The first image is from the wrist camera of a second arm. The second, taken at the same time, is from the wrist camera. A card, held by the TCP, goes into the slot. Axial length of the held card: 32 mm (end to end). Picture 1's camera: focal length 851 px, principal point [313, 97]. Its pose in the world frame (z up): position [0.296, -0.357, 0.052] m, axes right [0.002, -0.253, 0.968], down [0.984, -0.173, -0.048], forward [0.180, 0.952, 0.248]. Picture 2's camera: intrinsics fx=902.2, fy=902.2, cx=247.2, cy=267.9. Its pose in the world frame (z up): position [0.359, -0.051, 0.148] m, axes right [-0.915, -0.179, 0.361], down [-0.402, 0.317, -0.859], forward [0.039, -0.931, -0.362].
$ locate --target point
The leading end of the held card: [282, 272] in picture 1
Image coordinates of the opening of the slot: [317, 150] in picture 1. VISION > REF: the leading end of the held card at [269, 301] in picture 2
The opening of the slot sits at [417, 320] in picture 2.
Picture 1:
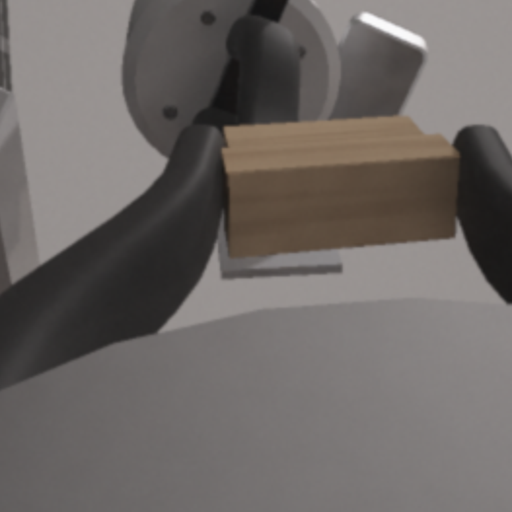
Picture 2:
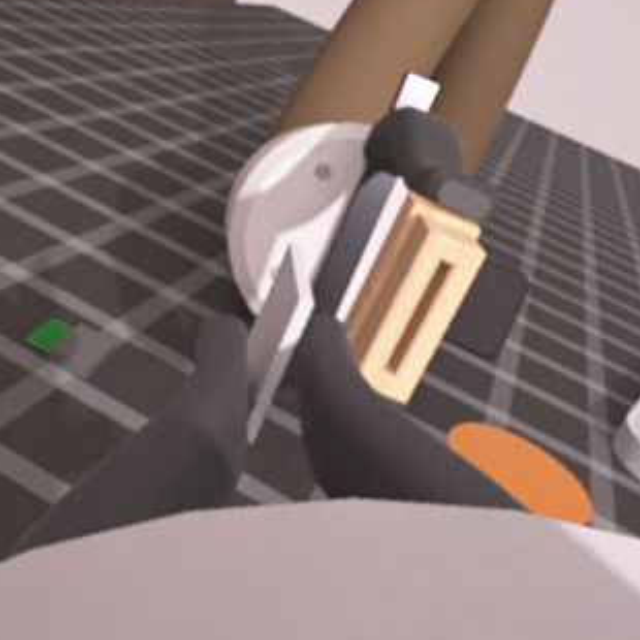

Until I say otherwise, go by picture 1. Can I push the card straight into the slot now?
Not yet. Shift the card 14.2 mm right and 24.7 mm closer to the camera. Then guide it straight in.

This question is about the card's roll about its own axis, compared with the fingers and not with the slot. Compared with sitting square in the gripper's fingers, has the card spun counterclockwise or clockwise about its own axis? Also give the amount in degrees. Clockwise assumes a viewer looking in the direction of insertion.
Clockwise, 21°
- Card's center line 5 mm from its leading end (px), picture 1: [279, 259]
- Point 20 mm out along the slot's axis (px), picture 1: [298, 113]
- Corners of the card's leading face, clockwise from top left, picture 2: [289, 239], [300, 244], [250, 360], [240, 357]
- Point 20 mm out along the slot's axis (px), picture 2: [435, 363]
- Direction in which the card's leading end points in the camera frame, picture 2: [0.00, -0.30, 0.96]
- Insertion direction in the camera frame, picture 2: [0.03, -0.31, 0.95]
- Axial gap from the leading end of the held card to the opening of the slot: 6.5 mm
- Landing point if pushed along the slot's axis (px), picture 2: [269, 289]
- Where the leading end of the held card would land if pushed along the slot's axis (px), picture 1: [287, 289]

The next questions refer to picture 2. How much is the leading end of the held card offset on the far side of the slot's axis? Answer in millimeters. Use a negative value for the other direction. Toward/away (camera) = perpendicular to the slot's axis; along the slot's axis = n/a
-12.1

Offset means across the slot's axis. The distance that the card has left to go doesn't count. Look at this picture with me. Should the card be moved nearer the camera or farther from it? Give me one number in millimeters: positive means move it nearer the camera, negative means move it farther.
-12.1 mm
